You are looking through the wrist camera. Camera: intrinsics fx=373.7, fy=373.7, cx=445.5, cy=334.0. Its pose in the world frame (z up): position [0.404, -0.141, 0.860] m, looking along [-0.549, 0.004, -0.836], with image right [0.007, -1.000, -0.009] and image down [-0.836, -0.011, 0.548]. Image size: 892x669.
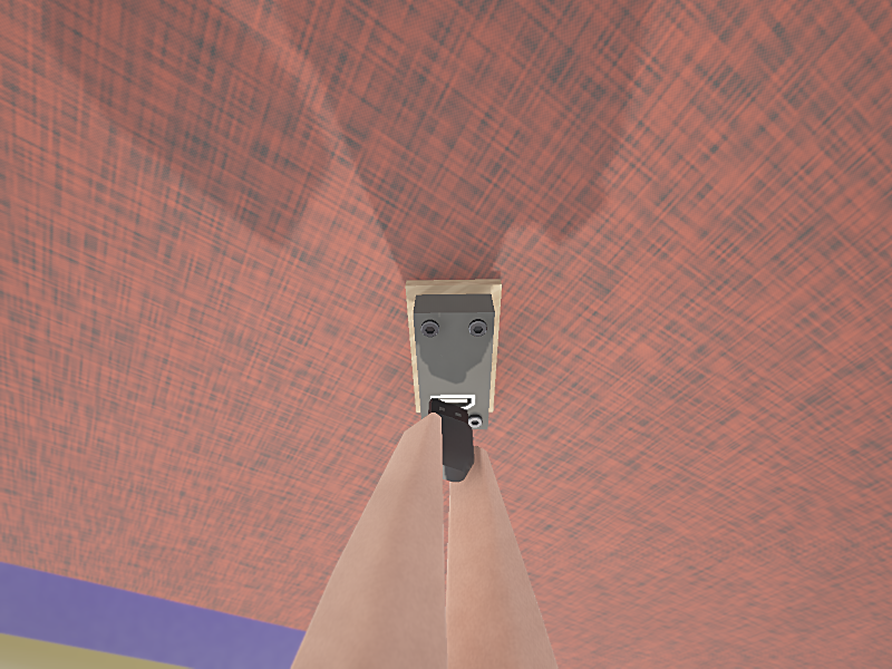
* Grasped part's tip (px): (447, 407)
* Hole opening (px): (452, 402)
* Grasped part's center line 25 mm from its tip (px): (446, 466)
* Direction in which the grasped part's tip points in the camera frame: [0.01, -0.55, 0.84]
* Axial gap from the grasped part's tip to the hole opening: 9.2 mm
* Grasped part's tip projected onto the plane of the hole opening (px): (447, 389)
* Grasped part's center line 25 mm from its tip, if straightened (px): (446, 466)
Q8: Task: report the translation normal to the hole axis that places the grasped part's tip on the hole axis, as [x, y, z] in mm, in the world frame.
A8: [-6.4, -2.1, 0.0]
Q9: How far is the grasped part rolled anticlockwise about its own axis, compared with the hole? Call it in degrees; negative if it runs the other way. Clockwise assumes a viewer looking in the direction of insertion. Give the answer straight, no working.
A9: -26.6
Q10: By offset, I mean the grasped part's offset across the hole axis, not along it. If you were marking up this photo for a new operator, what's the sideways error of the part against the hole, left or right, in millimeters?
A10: Left, 2.0 mm
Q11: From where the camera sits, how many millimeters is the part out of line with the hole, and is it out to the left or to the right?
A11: 2.0 mm, to the left
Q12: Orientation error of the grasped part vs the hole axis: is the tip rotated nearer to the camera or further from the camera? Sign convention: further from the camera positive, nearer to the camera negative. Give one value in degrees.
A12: -0.1
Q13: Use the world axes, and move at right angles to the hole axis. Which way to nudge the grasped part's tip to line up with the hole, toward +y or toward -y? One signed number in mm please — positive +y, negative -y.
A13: -2.1
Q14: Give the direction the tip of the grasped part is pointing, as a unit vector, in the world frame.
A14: [0.00, 0.00, -1.00]
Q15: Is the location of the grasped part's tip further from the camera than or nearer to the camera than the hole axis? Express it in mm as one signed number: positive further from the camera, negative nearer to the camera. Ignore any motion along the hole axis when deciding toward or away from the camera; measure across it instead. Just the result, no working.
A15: -6.5
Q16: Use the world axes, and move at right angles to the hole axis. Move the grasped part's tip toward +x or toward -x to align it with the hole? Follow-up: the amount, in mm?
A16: -x, 6.4 mm
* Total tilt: 0.1°
